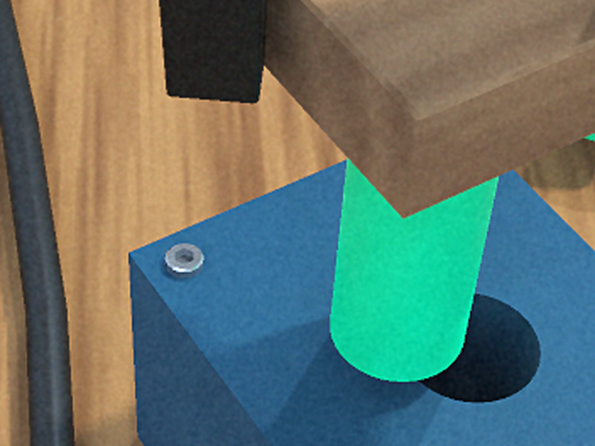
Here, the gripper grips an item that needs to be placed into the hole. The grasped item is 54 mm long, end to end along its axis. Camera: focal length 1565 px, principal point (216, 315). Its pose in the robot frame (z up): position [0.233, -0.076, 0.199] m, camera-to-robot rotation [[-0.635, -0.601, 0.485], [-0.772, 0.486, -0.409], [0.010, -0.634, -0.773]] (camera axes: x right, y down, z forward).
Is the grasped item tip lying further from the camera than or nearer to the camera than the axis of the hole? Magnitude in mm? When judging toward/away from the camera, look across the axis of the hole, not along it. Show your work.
Tip at (396, 332), hole at (469, 346)
Gap along the axis ≈ 3.9 mm
Pushed straight in, it lands at (393, 351)
Its miss has a component of 19.4 px nearer to the camera
Scale that way ≈ 6.1 px/mm
Offset = 19.4 / 6.1 = 3.2 mm
Final answer: 3.2 mm nearer
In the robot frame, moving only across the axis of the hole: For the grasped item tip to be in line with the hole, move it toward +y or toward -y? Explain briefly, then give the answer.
Move to the right ≈ 9.3 mm, along [-0.80, -0.61, 0.00]
Move further from the camera ≈ 3.2 mm, along [0.61, -0.80, 0.00]
y: 9.3 × -0.61 + 3.2 × -0.8 = -8.2 mm
Final answer: -y
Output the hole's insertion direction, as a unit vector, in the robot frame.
[0.00, 0.00, -1.00]
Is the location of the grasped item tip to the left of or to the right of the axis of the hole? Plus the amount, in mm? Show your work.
Tip at (396, 332), hole at (469, 346)
Gap along the axis ≈ 3.9 mm
Pushed straight in, it lands at (393, 351)
Its miss has a component of 74.1 px to the left
Scale that way ≈ 7.93 px/mm
Offset = 74.1 / 7.93 = 9.3 mm
Final answer: 9.3 mm left
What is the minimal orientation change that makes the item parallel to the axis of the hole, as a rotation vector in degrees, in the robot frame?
[0, 0, 0]
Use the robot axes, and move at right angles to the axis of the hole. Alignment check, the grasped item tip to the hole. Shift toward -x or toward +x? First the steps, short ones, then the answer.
Move to the right ≈ 9.3 mm, along [-0.80, -0.61, 0.00]
Move further from the camera ≈ 3.2 mm, along [0.61, -0.80, 0.00]
x: 9.3 × -0.8 + 3.2 × 0.61 = -5.5 mm
Final answer: -x
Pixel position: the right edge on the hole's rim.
(540, 359)
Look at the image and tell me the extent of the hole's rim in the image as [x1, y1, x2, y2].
[399, 292, 540, 402]
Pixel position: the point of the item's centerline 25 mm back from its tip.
(418, 193)
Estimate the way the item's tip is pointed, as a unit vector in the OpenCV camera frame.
[-0.01, 0.63, 0.77]
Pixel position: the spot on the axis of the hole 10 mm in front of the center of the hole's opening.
(480, 295)
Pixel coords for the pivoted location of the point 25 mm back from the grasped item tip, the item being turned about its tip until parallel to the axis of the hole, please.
(418, 193)
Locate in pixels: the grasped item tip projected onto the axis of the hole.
(474, 326)
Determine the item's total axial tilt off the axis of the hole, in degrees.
0
